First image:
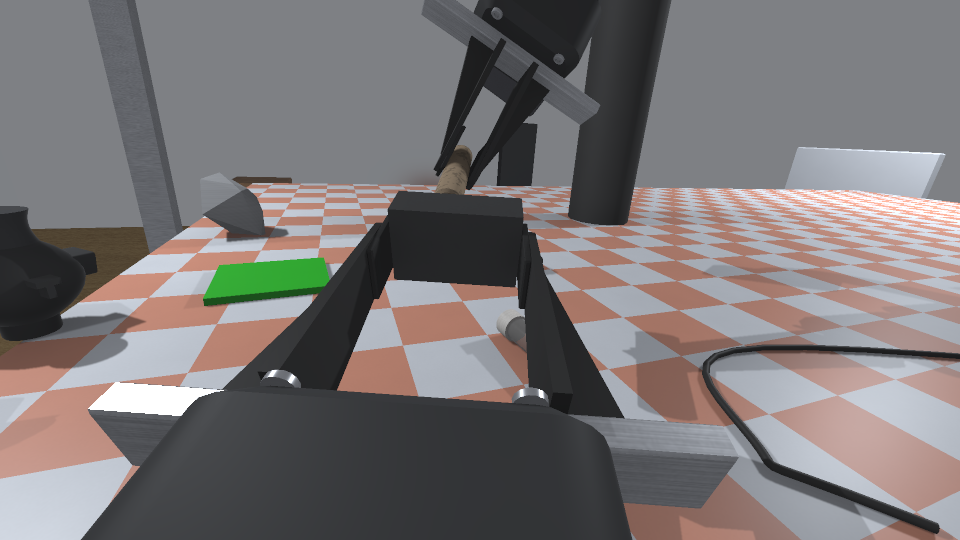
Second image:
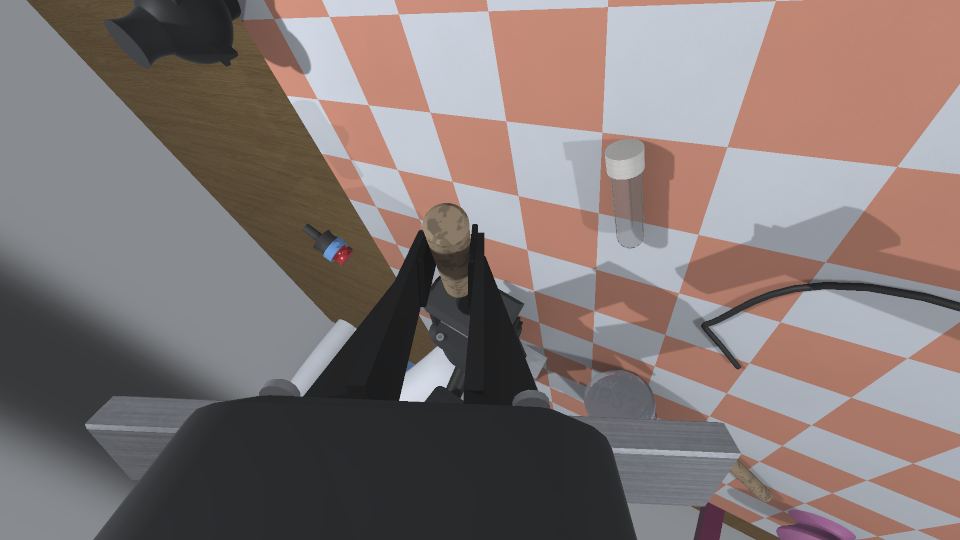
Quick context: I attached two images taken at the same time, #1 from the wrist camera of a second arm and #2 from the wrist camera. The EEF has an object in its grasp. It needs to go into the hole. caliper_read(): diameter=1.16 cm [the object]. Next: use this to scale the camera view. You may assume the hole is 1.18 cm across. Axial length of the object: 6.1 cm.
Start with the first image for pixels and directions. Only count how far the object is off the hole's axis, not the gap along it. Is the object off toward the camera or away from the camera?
away from the camera

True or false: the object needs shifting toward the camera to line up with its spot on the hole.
True

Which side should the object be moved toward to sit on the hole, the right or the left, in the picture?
right
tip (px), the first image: [446, 203]
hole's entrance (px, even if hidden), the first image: [454, 227]
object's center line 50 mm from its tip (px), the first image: [459, 162]
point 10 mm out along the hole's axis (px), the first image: [457, 214]
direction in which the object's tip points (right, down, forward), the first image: [-0.05, 0.55, -0.83]
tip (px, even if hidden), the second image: [458, 284]
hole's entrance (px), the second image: [470, 301]
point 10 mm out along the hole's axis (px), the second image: [469, 296]
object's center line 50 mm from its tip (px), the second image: [449, 238]
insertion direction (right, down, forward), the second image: [0.00, 0.28, 0.96]
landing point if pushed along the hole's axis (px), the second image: [461, 294]
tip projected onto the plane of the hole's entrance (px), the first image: [439, 227]
